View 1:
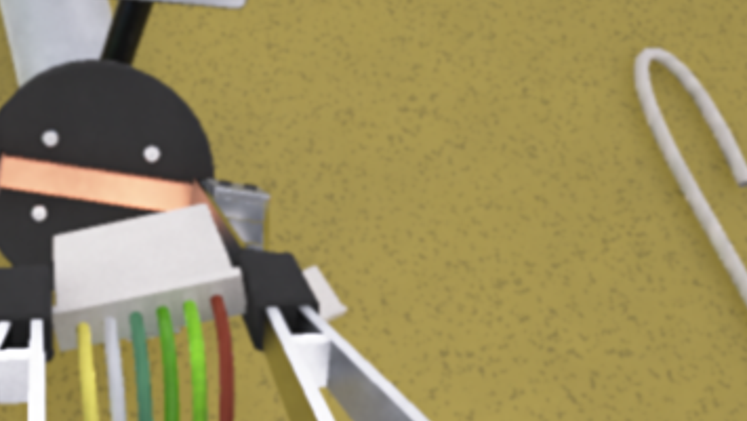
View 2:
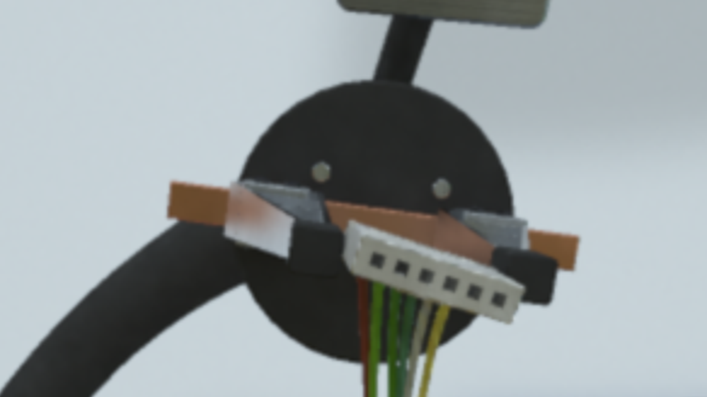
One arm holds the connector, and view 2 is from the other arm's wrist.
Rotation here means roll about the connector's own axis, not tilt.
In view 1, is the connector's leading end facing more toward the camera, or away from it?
away
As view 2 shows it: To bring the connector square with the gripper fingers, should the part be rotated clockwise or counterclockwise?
counterclockwise
